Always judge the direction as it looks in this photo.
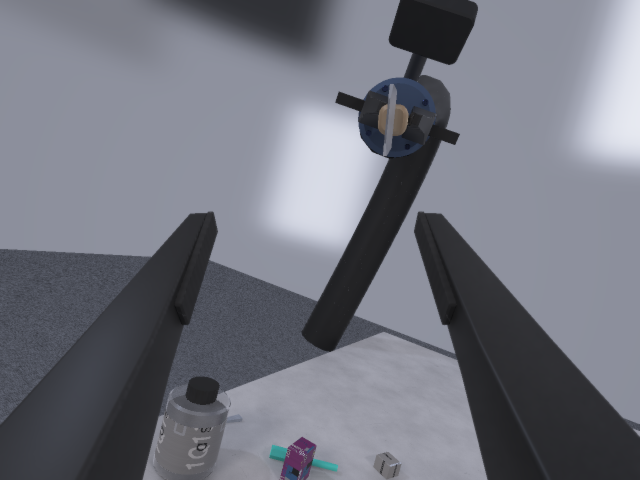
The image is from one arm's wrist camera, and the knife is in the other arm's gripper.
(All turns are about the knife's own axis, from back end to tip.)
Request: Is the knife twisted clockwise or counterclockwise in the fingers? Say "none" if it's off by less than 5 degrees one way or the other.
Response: Counterclockwise
